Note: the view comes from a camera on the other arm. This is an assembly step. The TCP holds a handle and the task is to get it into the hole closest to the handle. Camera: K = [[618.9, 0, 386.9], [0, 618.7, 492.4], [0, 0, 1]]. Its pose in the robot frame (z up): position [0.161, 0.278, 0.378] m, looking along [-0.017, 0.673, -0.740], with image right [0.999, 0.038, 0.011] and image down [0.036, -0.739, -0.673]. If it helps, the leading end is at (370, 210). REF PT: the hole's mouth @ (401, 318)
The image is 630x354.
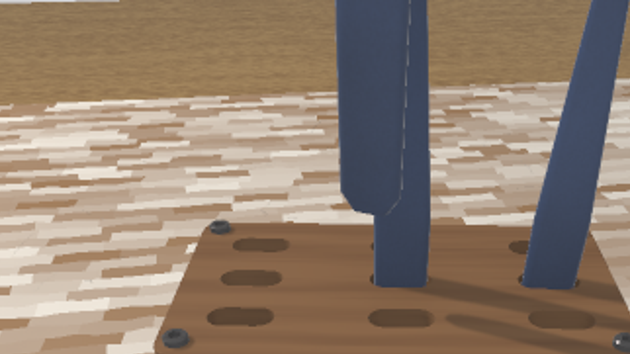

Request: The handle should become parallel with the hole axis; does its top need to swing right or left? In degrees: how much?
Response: Left, 1 deg

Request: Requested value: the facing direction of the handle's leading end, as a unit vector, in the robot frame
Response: [-0.02, 0.04, -1.00]

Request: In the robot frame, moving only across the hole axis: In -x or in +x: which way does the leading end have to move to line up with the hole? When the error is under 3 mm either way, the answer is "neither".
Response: +x

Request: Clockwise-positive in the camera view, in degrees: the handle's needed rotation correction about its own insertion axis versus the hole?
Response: -19°

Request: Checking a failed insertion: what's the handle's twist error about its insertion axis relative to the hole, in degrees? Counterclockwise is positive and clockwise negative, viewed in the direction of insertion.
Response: -19°

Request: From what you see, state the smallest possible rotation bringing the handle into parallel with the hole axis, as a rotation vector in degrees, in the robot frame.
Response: [-2, -1, 0]

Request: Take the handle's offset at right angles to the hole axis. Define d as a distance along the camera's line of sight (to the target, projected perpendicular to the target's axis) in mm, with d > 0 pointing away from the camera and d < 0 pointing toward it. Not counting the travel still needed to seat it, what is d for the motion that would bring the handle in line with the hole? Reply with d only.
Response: -8.7

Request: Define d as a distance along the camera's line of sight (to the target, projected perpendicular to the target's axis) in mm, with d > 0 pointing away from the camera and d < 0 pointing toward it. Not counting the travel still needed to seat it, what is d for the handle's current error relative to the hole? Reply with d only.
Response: 8.7
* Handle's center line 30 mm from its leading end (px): (371, 60)
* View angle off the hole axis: 58 deg
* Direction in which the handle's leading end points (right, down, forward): [-0.03, 0.64, 0.77]
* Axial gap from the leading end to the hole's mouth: 23.2 mm
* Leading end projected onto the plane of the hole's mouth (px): (371, 299)
